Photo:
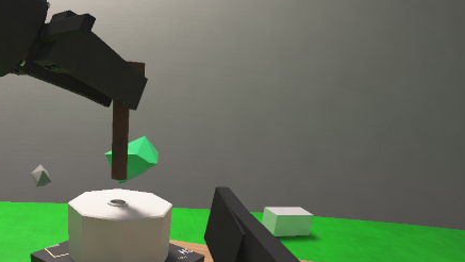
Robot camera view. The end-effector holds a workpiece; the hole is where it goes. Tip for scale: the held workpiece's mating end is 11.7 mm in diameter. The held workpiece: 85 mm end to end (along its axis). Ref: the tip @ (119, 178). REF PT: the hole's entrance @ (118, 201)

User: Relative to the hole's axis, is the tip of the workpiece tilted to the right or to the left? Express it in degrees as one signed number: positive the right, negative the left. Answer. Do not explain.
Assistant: +0.1

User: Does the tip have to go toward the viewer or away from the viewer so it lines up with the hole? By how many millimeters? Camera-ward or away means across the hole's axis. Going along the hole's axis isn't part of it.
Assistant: Hard to tell from this view: probably between 5.0 mm toward and 7.0 mm away. A closer look or another angle would help.

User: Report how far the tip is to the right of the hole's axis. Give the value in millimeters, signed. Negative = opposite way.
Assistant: +0.1
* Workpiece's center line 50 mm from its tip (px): (121, 110)
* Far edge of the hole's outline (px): (118, 199)
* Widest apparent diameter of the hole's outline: 16 px
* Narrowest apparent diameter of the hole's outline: 5 px
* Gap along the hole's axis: 18.2 mm
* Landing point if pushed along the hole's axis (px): (118, 201)
